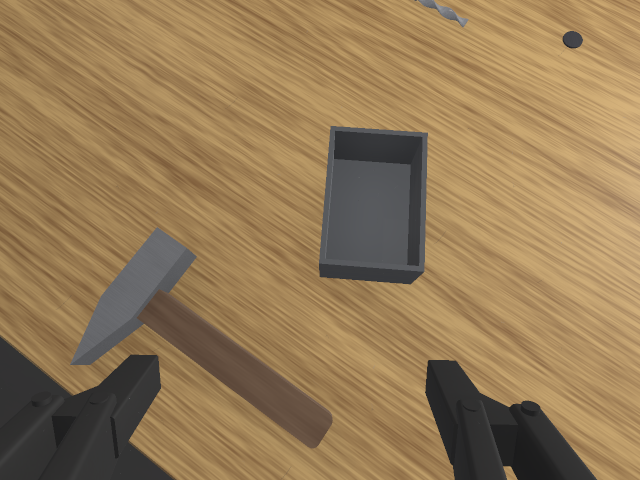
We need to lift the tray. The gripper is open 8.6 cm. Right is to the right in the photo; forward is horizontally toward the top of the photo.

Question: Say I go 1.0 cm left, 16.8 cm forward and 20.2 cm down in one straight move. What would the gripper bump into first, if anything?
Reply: Nothing
